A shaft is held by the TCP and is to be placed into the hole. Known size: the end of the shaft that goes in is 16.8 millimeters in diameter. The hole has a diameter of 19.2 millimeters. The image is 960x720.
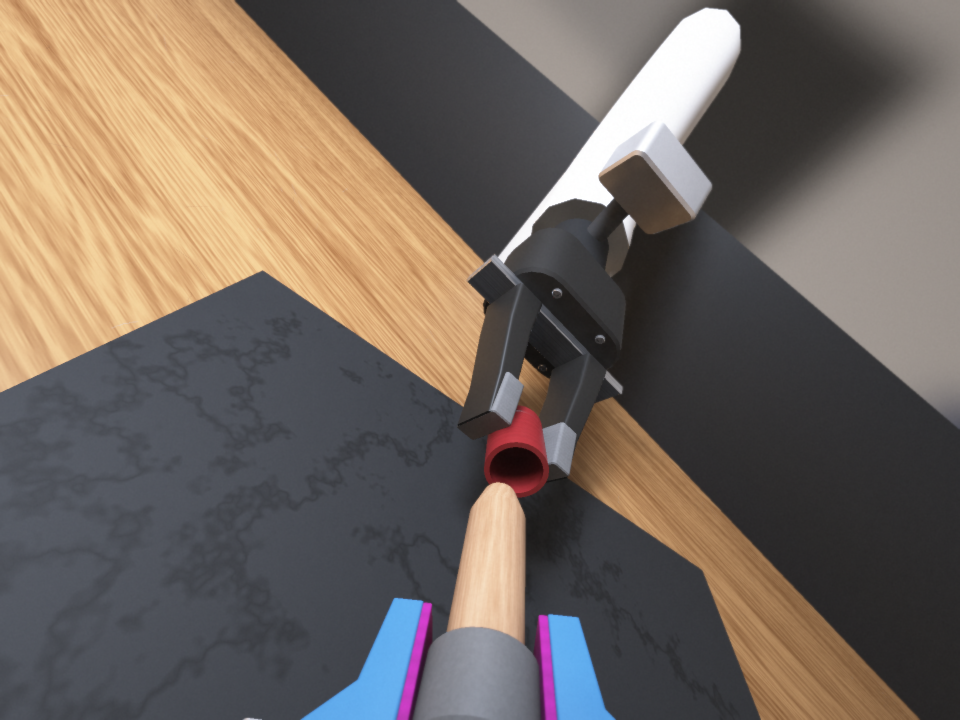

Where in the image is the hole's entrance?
(516, 470)
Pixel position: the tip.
(499, 496)
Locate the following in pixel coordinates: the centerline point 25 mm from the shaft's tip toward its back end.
(493, 561)
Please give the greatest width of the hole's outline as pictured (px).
54
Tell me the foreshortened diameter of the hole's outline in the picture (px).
46
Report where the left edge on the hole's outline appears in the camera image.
(489, 469)
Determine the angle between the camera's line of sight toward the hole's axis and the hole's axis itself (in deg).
35
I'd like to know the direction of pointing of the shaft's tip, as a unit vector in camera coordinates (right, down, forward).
[0.12, -0.34, 0.93]
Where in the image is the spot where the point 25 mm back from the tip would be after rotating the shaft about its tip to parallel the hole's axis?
(496, 559)
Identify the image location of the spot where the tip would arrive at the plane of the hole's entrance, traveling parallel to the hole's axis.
(500, 469)
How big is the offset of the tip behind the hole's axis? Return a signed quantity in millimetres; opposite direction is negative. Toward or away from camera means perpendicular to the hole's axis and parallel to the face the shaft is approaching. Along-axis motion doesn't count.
0
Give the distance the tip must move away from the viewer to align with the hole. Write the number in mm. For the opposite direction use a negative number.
0
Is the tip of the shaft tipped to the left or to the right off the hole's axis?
right
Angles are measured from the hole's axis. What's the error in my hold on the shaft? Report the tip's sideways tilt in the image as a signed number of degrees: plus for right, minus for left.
2°
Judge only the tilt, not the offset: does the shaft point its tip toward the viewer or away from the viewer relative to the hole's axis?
toward
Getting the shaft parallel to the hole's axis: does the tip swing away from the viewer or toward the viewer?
away
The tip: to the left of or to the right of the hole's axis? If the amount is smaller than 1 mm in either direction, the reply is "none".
left
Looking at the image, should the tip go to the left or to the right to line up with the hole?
right
